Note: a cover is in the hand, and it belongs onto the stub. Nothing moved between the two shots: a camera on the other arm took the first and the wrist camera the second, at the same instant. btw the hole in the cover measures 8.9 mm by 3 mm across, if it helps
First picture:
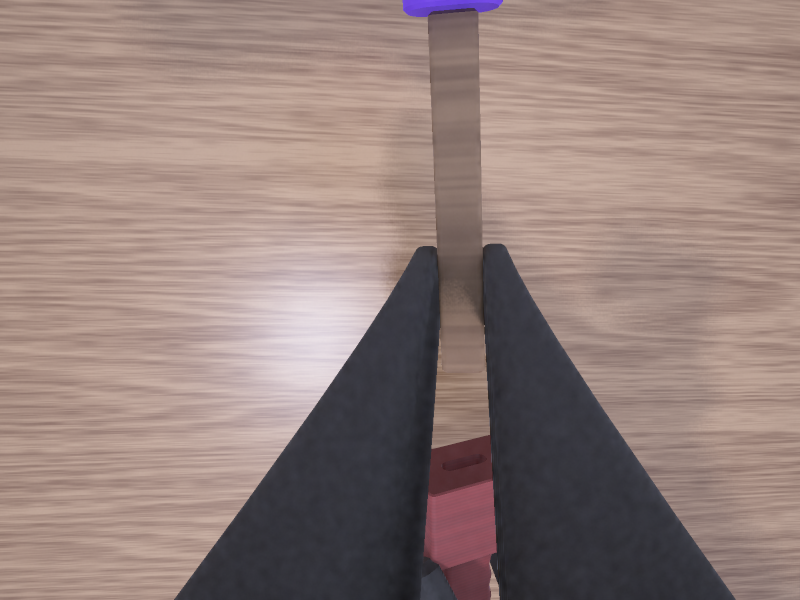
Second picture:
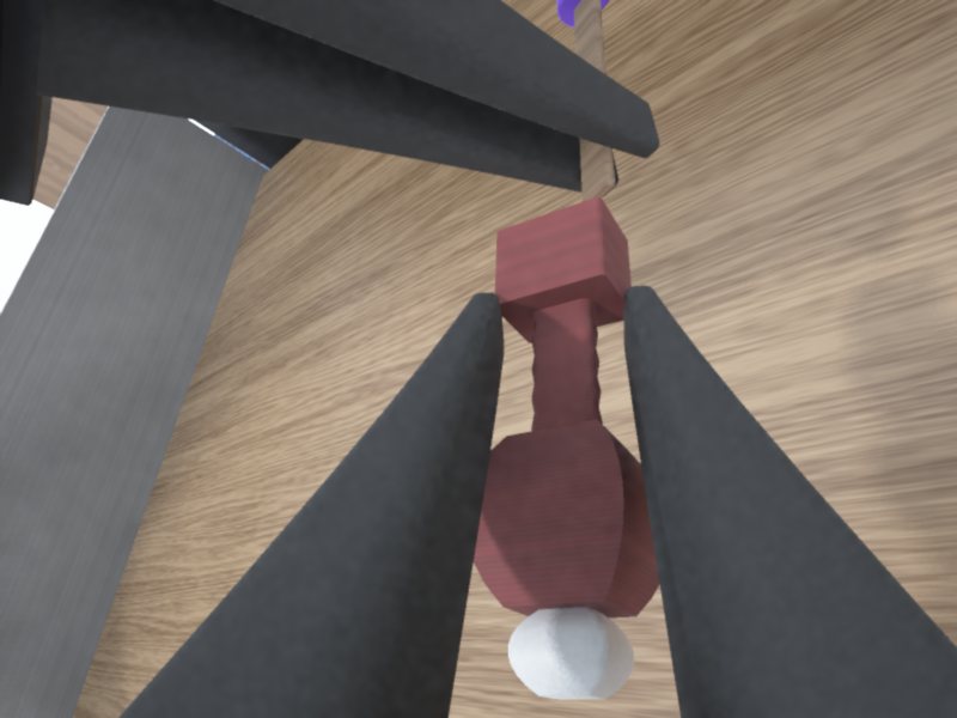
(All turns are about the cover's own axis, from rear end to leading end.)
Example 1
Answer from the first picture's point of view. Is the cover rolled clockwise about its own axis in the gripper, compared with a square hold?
Yes
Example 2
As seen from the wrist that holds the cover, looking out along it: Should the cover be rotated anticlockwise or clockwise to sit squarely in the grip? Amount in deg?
Clockwise, 23°
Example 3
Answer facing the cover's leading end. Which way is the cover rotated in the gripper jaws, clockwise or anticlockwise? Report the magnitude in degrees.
Clockwise, 23°
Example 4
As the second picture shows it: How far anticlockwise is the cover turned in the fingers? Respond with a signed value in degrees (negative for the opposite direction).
23
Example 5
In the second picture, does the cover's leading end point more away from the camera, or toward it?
Away
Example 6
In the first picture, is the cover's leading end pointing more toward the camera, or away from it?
Toward
